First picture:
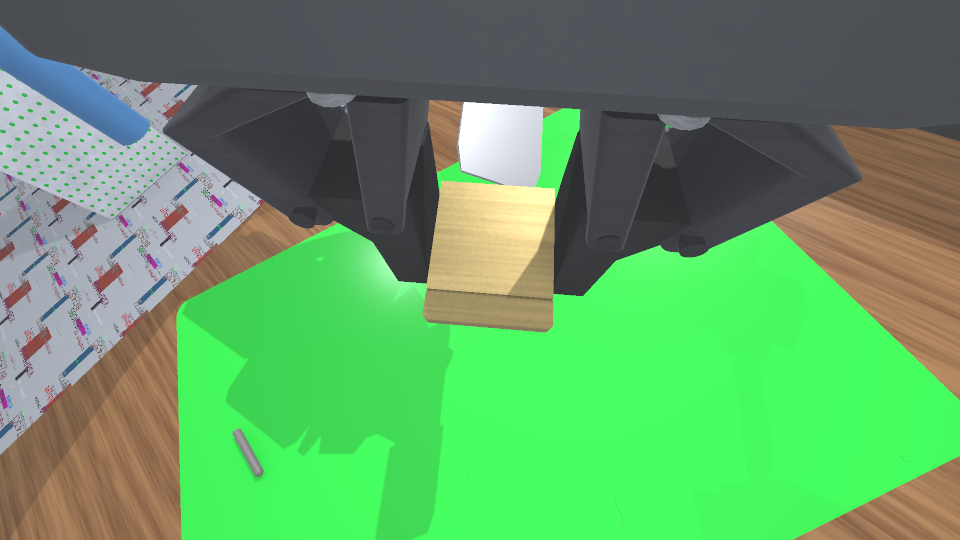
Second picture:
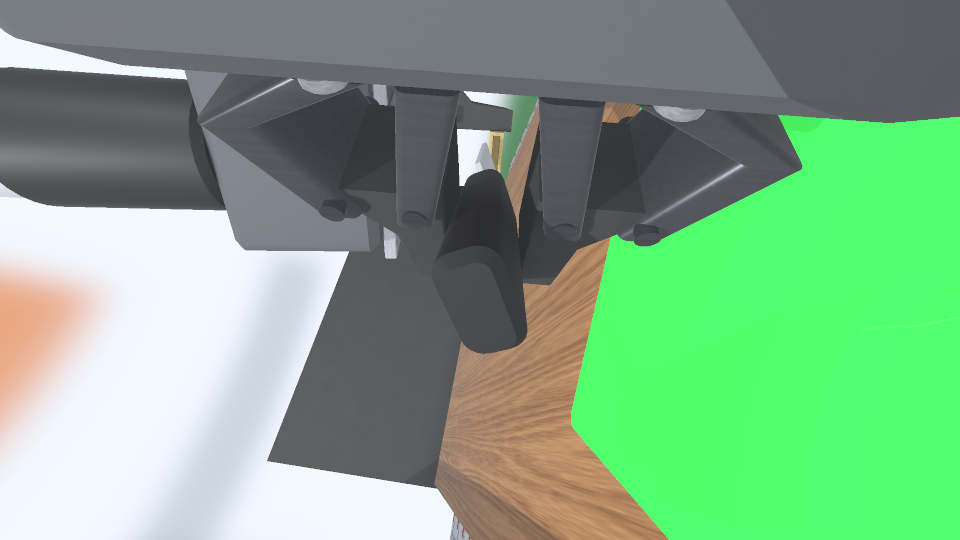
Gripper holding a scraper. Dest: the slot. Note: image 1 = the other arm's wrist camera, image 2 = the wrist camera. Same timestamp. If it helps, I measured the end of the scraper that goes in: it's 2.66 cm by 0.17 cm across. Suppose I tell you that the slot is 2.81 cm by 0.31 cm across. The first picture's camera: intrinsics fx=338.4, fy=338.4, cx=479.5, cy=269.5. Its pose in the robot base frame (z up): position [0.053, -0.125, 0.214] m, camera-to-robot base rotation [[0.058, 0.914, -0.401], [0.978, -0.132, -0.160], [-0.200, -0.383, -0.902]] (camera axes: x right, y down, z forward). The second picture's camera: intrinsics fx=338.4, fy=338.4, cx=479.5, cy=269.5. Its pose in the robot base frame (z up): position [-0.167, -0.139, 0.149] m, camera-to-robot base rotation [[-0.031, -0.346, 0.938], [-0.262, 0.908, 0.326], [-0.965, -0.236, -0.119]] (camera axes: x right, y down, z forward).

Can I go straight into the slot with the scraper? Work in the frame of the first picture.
No. Roll the scraper 23° clockwise, as seen from its tail end. Then push it straight in.
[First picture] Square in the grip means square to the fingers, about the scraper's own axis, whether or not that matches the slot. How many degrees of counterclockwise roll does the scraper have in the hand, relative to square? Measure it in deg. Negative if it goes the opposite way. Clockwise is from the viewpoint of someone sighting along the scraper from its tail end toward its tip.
23
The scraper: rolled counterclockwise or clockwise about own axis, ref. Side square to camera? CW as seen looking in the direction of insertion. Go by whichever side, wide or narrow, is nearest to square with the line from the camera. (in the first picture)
counterclockwise
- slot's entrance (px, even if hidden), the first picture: (497, 190)
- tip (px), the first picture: (498, 183)
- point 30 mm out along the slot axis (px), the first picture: (504, 107)
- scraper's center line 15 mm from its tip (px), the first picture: (501, 140)
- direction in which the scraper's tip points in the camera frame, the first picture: [-0.09, 0.94, -0.32]
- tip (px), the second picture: (494, 169)
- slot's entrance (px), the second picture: (494, 168)
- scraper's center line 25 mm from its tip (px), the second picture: (493, 183)
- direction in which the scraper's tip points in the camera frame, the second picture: [0.06, -0.48, 0.88]
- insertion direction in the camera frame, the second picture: [0.05, -0.47, 0.88]
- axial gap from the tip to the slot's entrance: 3 mm
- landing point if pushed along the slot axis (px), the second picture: (494, 168)
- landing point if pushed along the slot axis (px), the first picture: (497, 191)
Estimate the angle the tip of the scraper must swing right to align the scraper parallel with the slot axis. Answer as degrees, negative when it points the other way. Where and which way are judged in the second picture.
0
